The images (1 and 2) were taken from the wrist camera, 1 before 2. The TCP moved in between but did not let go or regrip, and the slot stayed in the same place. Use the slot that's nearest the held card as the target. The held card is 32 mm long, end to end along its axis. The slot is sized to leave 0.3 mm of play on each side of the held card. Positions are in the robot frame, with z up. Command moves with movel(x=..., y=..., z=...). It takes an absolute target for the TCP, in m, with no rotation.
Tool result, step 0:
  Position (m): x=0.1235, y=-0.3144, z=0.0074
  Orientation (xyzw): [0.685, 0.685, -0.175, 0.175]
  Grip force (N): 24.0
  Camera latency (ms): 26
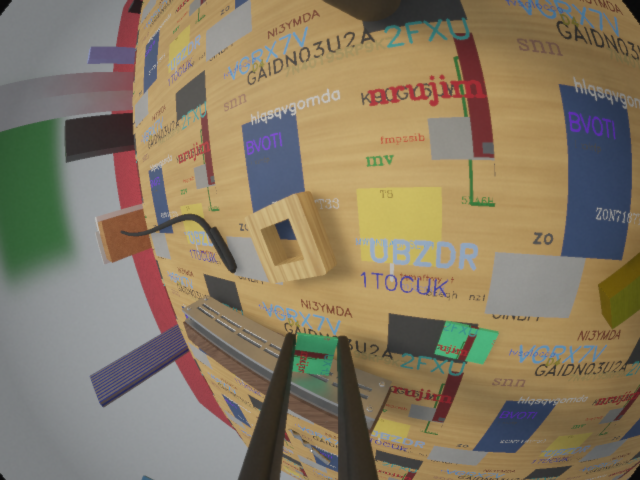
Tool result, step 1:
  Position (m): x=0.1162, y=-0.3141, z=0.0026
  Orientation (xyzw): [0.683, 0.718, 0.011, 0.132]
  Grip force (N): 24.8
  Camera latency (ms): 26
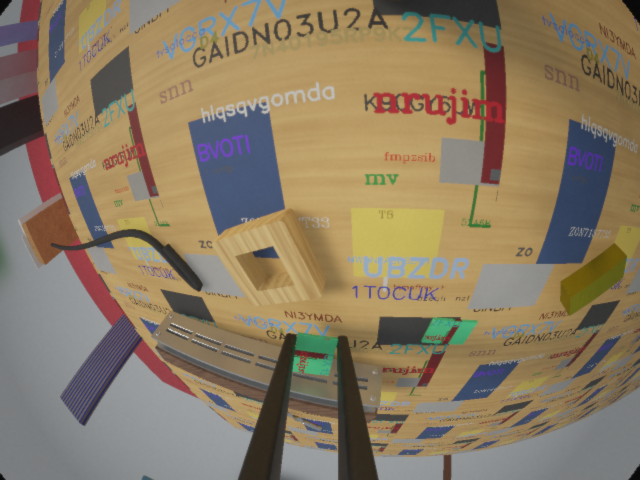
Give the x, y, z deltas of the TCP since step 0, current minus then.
x=-0.0073, y=0.0003, z=-0.0048
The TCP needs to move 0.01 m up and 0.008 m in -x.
movel(x=0.1082, y=-0.3141, z=0.0126)
